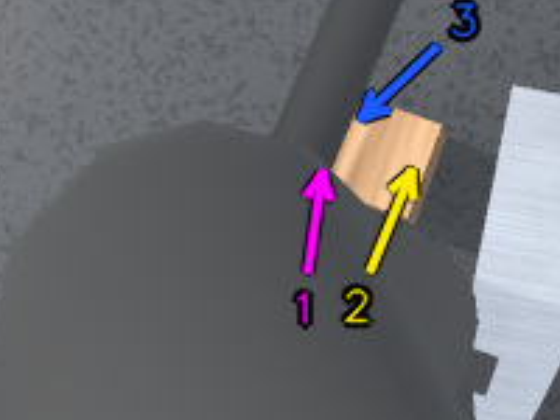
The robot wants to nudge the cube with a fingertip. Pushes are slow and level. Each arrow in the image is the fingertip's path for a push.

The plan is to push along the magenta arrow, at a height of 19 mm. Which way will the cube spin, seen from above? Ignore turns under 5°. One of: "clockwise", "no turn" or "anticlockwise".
clockwise
